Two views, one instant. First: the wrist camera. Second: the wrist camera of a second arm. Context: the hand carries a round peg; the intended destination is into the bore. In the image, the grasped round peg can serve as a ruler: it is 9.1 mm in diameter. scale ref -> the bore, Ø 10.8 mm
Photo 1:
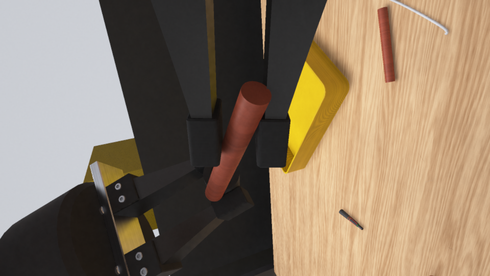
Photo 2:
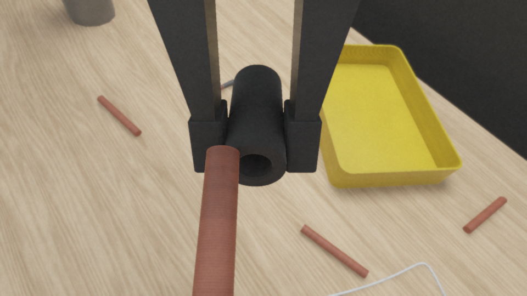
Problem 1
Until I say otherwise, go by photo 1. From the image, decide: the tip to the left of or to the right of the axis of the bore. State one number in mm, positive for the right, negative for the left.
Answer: -6.1
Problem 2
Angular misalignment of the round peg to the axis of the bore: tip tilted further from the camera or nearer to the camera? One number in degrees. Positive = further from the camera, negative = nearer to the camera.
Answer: -4
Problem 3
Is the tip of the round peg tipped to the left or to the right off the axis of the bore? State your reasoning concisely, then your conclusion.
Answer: Tip at (214, 192)
50 mm back along its center line: (236, 138)
If it were straight, that would be at (200, 153)
The difference has a component of 39.0 px to the right
At about 2.9 px/mm, that's 39.0 / 2.9 = 13.4 mm
Its rear end leans asin(13.4 / 50) = 16° that way, so its tip points to the left
Final answer: left
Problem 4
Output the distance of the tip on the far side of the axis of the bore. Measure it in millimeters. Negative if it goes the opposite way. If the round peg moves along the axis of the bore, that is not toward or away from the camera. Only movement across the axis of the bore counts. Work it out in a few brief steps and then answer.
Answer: Photo 1: tip at (214, 192), bore at (221, 172)
Photo 2: tip at (223, 152), bore at (254, 167)
Let g be the gap along the axis, d the offset away from photo 1's camera, and s the offset to the right in photo 1
s ≈ -6.1 mm
In photo 1 it looks -9.0 mm out along the axis: 0.33 g + 0.94 d + 0.06 s = -9.0
In photo 2 it looks -3.7 mm out along the axis: 0.77 g + 0.09 d + 0.63 s = -3.7
Solving: g = 1.3 mm, d = -9.6 mm
Final answer: -9.6
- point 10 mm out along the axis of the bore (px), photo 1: (220, 166)
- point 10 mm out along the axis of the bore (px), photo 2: (253, 195)
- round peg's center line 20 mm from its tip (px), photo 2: (217, 226)
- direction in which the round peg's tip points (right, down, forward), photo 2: [0.01, -0.89, 0.47]
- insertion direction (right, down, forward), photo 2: [0.02, -0.72, 0.69]
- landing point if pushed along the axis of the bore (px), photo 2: (223, 149)
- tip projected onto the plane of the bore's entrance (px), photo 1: (214, 193)
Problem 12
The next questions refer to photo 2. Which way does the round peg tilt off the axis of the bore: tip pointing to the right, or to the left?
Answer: left
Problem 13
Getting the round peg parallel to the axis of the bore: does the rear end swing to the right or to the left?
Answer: left
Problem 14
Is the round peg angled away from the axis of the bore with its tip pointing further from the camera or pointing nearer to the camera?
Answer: nearer
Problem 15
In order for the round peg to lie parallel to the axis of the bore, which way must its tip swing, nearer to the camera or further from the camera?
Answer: further
